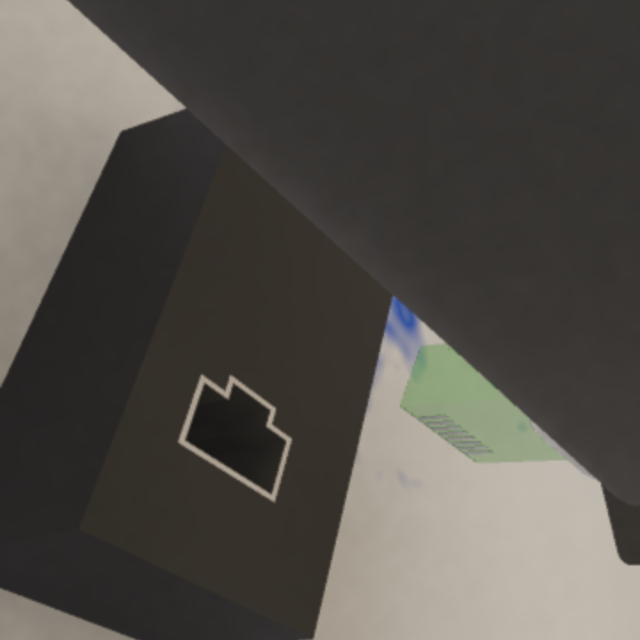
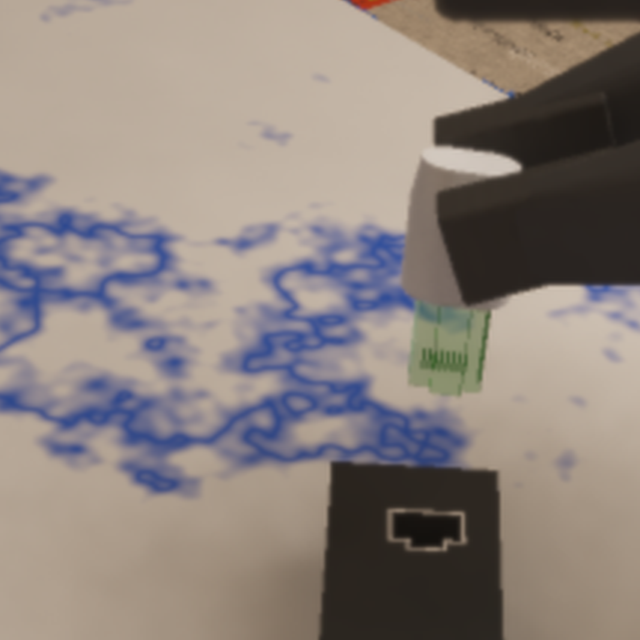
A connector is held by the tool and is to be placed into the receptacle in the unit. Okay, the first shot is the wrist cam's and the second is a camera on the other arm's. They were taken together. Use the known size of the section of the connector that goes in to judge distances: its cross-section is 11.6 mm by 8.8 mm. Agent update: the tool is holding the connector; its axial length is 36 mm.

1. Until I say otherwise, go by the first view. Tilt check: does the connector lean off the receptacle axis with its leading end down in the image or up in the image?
Up

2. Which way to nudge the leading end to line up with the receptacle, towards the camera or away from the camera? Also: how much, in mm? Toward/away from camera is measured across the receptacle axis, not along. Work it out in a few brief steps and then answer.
The first view: leading end at [447, 407], receptacle at [238, 440]
The second view: leading end at [443, 381], receptacle at [426, 526]
Let g be the gap along the axis, d the offset away from the first view's camera, and s the offset downward in the first view
s ≈ 0.9 mm
In the first view it looks 18.6 mm out along the axis: 0.73 g + 0.69 d = 18.6
In the second view it looks 23.7 mm out along the axis: 0.78 g - 0.41 d + 0.48 s = 23.7
Solving: g = 28.3 mm, d = -3.0 mm
Answer: 3.0 mm away

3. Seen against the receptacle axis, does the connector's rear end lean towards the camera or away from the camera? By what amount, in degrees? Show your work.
If it were straight, the connector would be seen about 58° from end-on
It's seen about 48° from end-on
Its rear end leans 58 - 48 = 10° towards the camera, so its leading end points away from the camera
Answer: 10 degrees towards

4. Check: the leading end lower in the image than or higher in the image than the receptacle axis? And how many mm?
0.9 mm lower
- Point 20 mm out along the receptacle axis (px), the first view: [391, 409]
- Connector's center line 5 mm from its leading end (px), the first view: [487, 404]
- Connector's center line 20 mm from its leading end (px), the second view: [458, 263]
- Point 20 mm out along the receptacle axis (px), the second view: [431, 432]
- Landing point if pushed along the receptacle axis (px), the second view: [436, 517]
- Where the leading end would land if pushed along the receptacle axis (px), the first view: [221, 453]

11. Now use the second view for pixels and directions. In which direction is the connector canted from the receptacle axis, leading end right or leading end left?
Left

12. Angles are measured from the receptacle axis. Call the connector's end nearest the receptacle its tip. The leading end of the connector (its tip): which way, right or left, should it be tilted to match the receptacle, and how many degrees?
Right, 4°
